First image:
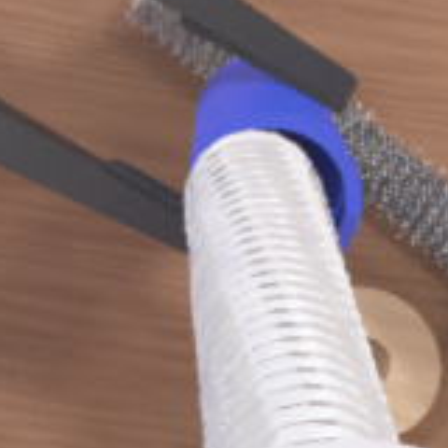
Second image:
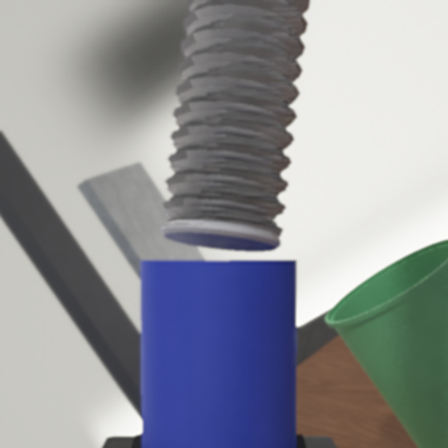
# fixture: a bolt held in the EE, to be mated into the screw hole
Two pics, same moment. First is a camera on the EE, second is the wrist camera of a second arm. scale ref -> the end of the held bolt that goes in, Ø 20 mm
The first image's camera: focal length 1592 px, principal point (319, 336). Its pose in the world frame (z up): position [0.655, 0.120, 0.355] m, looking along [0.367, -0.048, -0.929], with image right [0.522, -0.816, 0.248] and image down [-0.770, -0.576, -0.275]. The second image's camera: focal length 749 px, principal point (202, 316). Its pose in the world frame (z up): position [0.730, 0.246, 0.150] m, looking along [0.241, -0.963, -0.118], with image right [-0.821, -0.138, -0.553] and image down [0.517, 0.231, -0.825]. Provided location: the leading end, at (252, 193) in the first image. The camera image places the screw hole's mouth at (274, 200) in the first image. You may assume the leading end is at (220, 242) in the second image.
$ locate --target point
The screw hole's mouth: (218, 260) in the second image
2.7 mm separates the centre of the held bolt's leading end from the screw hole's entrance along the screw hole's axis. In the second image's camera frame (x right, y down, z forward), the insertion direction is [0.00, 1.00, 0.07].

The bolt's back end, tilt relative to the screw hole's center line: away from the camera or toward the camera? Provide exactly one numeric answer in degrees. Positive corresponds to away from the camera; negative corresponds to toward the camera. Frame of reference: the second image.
6

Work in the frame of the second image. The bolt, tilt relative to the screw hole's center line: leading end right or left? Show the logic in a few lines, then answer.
Leading end at (220, 242)
30 mm back along its center line: (241, 56)
If it were straight, that would be at (219, 48)
The difference has a component of 22.3 px right
At about 6.36 px/mm, that's 22.3 / 6.36 = 3.5 mm
Its back end leans asin(3.5 / 30) = 7° that way, so its leading end points left
Answer: left
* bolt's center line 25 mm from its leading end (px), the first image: (264, 258)
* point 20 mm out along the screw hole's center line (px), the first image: (279, 228)
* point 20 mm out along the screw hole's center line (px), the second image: (218, 135)
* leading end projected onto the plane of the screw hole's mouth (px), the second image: (220, 260)
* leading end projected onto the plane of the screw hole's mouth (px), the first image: (252, 190)

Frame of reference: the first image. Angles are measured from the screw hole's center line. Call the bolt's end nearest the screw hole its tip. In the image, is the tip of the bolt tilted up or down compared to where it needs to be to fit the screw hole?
up

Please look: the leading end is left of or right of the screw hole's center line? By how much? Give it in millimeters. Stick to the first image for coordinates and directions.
left, 3.3 mm

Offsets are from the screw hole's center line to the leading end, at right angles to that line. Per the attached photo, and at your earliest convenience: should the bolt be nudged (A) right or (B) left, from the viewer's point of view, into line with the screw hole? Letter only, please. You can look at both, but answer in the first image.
A
